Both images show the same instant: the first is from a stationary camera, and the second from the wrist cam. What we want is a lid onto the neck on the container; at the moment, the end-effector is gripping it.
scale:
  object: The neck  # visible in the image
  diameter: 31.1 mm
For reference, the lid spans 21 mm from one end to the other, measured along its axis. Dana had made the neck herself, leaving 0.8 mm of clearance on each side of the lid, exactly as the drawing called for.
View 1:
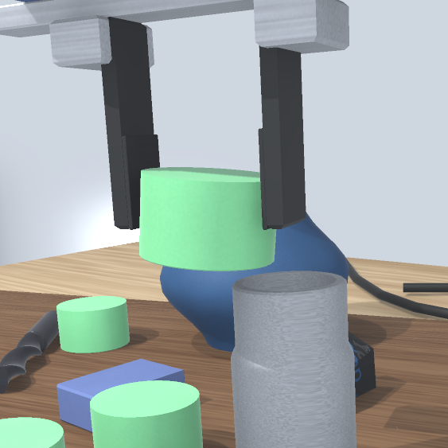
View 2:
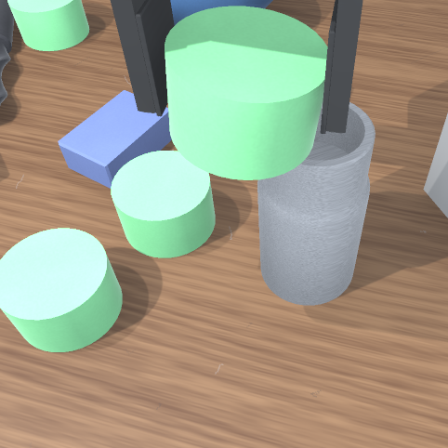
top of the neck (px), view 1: [289, 281]
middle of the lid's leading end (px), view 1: [206, 256]
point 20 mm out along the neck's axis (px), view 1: [286, 207]
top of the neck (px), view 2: [317, 128]
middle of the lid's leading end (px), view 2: [242, 128]
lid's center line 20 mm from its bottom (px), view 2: [248, 56]
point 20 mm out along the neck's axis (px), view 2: [323, 62]
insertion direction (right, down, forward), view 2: [0.00, 0.61, 0.79]
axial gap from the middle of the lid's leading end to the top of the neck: 8.9 mm
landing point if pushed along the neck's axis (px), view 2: [244, 156]
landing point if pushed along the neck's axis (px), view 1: [209, 289]

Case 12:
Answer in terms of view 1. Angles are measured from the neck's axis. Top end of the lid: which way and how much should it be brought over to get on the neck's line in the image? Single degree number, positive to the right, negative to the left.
-6°

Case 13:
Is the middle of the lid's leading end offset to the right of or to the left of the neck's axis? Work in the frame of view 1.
left

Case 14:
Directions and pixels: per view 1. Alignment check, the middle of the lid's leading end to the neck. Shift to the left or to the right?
right

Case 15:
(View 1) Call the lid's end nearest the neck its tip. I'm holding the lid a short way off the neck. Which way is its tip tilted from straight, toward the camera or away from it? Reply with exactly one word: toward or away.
away

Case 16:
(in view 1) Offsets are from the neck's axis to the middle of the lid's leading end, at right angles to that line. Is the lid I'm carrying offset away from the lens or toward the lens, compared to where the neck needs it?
It's offset toward the lens.

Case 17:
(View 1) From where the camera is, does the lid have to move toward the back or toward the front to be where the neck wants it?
back

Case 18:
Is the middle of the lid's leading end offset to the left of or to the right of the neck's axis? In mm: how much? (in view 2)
left, 19.3 mm

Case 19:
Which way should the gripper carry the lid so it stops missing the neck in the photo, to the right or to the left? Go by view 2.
It should carry it to the right.

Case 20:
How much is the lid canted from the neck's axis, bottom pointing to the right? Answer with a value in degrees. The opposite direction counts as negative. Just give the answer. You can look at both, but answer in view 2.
-6

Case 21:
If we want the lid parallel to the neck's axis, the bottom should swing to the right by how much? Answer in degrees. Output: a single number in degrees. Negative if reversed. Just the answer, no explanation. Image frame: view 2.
6
